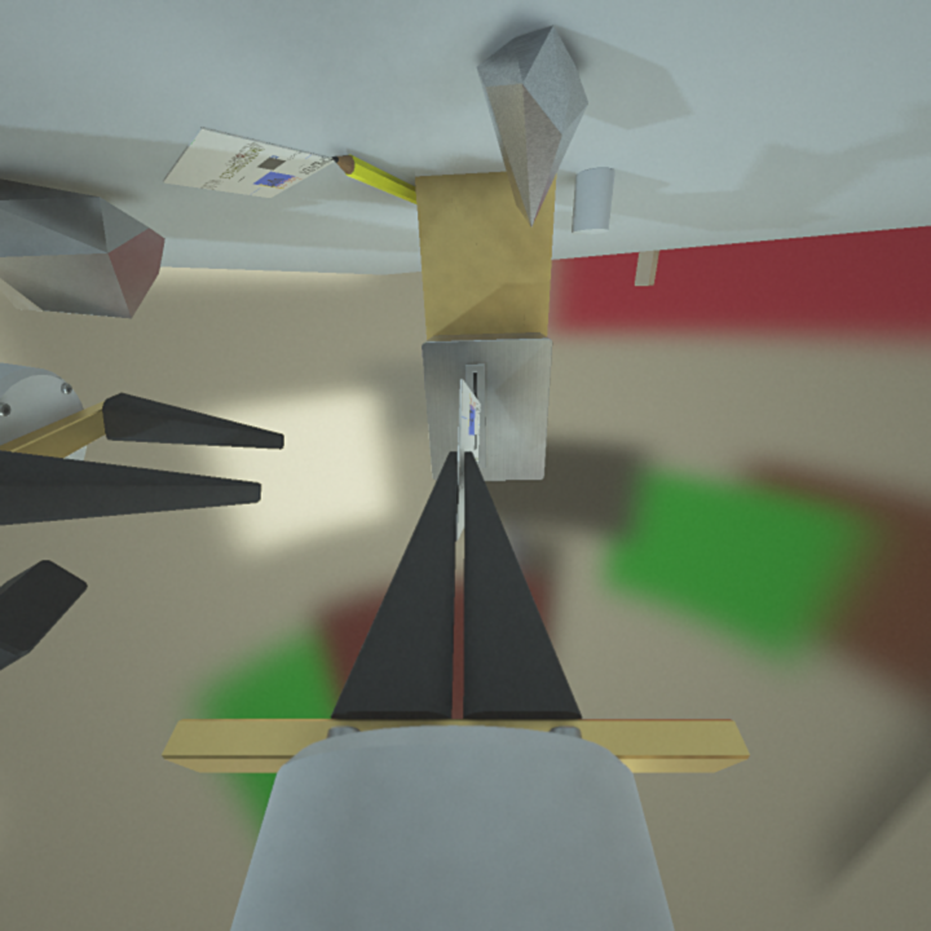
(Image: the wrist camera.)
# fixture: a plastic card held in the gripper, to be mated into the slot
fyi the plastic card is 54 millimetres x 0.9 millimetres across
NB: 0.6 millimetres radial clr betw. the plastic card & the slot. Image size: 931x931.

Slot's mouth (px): (476, 419)
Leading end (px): (477, 451)
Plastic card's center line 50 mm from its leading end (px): (469, 456)
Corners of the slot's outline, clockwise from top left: (473, 372), (476, 372), (478, 462), (475, 462)
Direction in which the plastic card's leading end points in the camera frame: [0.11, -0.07, 0.99]
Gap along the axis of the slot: 14.9 mm
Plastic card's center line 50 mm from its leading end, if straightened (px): (475, 495)
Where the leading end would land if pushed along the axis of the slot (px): (478, 442)

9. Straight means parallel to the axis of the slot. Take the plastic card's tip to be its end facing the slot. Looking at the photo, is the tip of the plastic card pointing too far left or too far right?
It's pointing too far right.

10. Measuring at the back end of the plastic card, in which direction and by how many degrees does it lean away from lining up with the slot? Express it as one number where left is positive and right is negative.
+4.4°

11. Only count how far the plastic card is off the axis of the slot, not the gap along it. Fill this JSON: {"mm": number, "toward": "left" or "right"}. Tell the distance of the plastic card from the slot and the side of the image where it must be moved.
{"mm": 2.2, "toward": "left"}

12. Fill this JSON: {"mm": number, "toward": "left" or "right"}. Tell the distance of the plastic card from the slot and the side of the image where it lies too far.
{"mm": 2.2, "toward": "right"}

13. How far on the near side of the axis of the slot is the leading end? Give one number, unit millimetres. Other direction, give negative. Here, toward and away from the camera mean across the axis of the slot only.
-14.0

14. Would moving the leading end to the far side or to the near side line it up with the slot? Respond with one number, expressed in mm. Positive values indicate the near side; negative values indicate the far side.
14.0

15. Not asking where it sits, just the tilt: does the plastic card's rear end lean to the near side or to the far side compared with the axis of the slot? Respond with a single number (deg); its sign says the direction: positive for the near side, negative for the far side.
20.3

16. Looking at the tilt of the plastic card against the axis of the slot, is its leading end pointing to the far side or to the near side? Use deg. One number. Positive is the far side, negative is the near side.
20.3
